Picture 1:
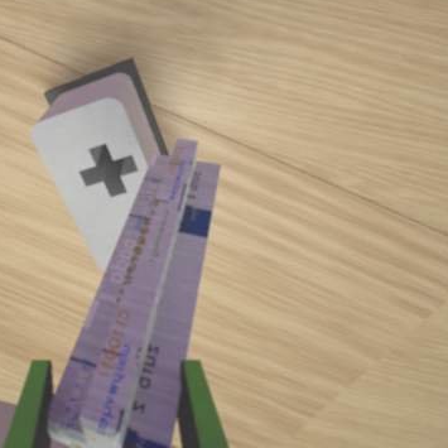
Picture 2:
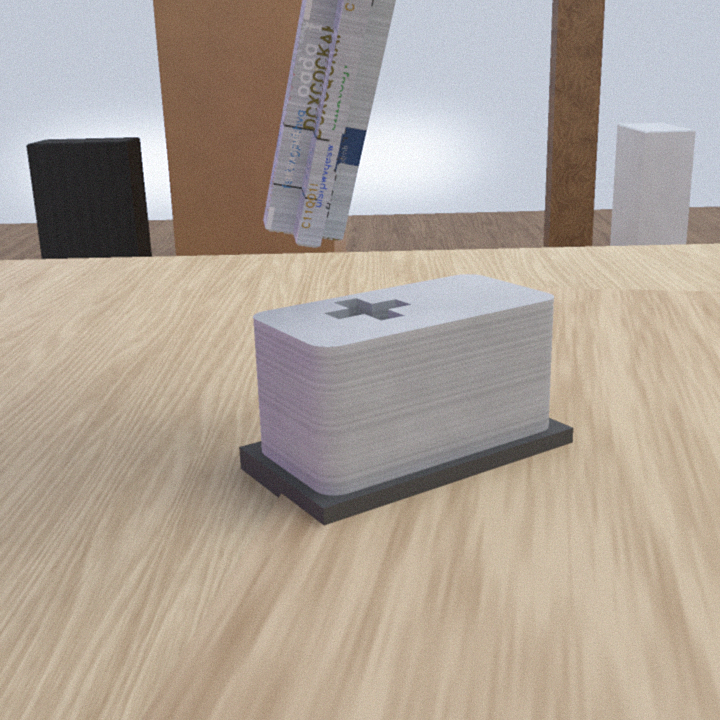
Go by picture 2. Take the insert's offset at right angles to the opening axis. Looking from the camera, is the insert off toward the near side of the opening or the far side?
Far side
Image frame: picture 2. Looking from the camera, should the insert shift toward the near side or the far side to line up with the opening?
Near side
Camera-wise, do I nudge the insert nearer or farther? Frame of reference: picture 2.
nearer
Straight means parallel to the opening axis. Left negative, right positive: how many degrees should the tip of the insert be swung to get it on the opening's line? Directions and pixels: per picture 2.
14°
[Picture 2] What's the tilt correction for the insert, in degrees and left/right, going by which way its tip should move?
14° right
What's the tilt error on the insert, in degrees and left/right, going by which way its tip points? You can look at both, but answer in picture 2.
14° left
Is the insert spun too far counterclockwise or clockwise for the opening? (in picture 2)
Clockwise
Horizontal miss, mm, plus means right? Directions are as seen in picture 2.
-21.7 mm
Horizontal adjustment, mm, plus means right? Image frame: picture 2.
21.7 mm
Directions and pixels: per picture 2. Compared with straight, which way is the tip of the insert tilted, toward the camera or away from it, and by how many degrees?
Away from the camera, 10°
